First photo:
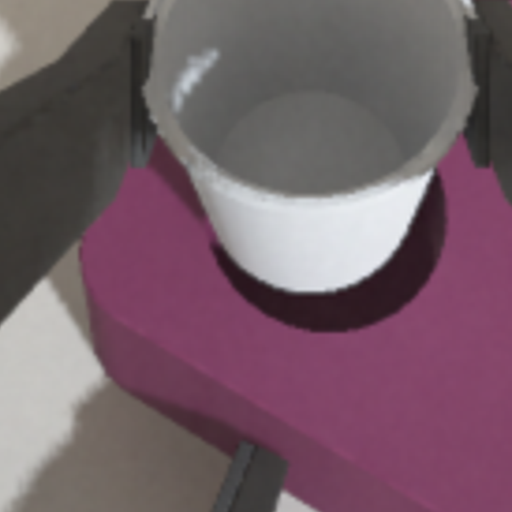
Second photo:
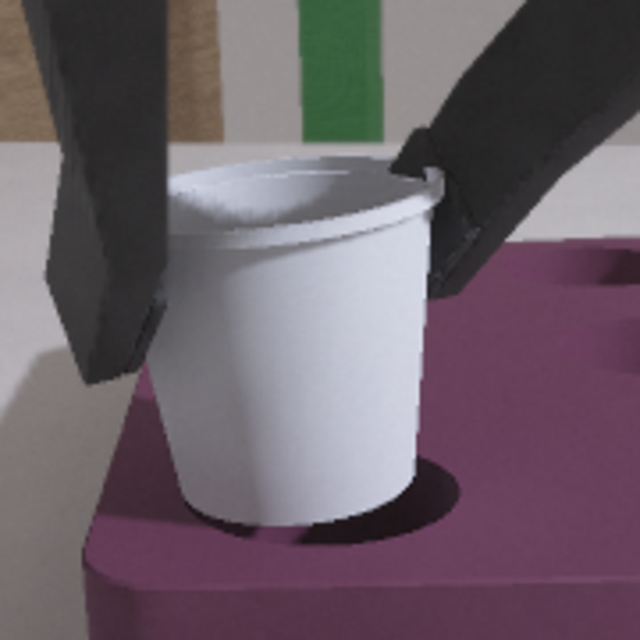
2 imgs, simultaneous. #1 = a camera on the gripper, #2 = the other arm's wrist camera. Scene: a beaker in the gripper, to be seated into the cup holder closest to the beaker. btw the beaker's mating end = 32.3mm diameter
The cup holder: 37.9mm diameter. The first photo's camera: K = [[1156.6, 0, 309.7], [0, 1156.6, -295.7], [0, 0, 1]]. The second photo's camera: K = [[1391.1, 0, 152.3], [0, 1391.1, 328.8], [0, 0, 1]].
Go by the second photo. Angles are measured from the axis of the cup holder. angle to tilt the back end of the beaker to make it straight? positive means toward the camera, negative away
-2°
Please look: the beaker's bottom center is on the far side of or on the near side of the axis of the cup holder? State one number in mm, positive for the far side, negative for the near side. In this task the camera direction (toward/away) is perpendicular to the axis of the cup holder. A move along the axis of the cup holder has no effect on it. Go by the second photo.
1
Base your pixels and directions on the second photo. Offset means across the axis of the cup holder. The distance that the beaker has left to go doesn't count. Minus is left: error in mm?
-3 mm
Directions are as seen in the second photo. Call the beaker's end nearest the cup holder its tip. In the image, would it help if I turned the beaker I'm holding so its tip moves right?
No
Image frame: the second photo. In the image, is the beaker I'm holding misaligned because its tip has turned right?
Yes
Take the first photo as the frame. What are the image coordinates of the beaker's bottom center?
[310, 183]
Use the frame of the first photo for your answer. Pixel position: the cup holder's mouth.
[325, 202]
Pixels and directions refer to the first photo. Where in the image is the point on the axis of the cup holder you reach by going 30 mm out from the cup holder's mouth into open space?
[341, 102]
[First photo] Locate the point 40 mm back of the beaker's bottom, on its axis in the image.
[310, 40]
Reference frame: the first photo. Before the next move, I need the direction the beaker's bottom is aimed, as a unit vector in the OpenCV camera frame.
[0.00, 0.75, 0.66]
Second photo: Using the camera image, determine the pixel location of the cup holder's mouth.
[320, 489]
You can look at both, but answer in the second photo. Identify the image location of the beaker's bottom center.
[296, 475]
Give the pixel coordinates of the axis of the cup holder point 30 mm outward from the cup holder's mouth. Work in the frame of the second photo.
[313, 279]
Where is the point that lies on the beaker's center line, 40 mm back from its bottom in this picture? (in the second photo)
[268, 193]
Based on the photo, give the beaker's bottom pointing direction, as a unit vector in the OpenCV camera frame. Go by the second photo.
[0.12, 0.95, 0.28]
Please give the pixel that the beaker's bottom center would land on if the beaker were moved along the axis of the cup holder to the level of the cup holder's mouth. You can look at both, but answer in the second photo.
[297, 488]
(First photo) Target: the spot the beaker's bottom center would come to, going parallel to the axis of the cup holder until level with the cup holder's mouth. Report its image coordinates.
[309, 189]
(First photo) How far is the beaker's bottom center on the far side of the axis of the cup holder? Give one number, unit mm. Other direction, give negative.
2
